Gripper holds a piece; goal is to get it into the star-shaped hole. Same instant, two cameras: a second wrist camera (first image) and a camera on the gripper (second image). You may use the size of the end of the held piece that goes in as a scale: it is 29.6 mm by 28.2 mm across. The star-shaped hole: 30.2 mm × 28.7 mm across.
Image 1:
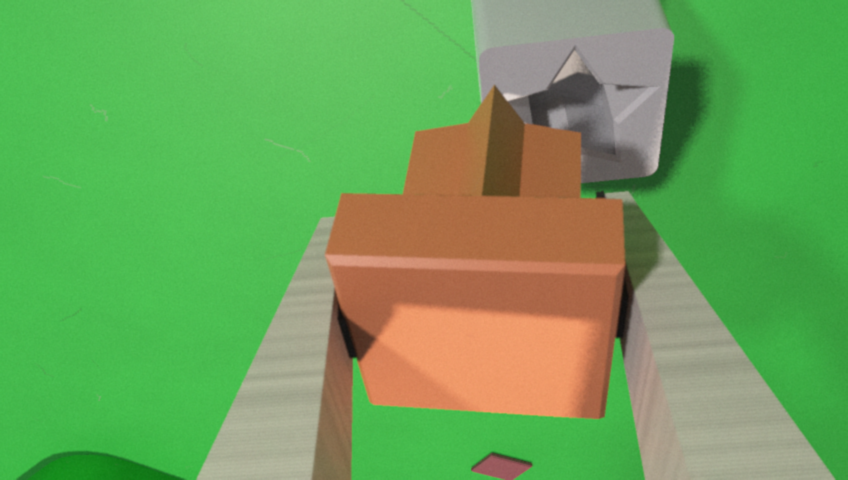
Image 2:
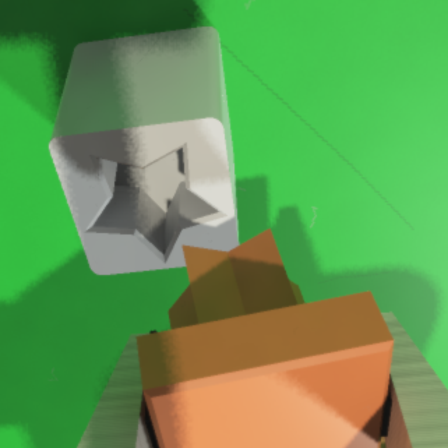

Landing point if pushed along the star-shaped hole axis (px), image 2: [228, 229]
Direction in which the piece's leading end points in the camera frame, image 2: [-0.17, -0.72, 0.67]
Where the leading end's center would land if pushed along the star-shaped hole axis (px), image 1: [490, 89]

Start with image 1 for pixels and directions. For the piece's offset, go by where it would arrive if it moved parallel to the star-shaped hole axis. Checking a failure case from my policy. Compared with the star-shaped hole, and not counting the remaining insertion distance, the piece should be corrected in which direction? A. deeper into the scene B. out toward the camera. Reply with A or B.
A
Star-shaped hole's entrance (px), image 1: [574, 117]
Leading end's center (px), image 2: [231, 282]

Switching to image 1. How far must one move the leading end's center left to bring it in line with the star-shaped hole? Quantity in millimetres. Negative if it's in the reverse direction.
-15.5

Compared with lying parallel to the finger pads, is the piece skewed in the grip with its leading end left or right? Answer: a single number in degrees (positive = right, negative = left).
9
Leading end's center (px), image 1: [497, 151]
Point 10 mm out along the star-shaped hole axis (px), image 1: [581, 150]

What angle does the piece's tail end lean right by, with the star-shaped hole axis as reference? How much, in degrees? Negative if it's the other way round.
-9

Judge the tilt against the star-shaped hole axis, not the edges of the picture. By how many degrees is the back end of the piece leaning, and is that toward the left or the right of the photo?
9°, toward the left.
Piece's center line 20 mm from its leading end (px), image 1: [489, 233]
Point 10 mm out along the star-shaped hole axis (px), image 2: [149, 232]
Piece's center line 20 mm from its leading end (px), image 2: [249, 348]
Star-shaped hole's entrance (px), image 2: [151, 204]

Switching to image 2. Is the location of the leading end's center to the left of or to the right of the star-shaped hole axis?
Right

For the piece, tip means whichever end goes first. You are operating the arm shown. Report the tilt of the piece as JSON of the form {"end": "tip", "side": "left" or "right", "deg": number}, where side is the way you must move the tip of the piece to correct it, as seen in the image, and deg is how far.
{"end": "tip", "side": "right", "deg": 8}

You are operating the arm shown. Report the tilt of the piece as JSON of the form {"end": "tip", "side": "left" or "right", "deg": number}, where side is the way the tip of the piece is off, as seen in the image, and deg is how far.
{"end": "tip", "side": "left", "deg": 8}

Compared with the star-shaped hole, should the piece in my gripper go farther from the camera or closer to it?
It should go closer to the camera.

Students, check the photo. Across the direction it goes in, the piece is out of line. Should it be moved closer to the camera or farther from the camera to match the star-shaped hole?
Closer
